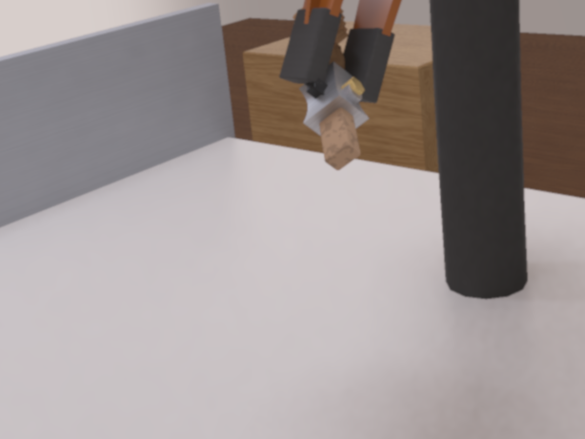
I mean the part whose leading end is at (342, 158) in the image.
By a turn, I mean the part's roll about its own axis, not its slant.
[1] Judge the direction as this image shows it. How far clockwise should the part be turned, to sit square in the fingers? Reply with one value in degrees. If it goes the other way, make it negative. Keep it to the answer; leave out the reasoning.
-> -16
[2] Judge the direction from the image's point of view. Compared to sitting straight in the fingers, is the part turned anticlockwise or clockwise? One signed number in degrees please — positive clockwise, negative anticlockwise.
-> 16
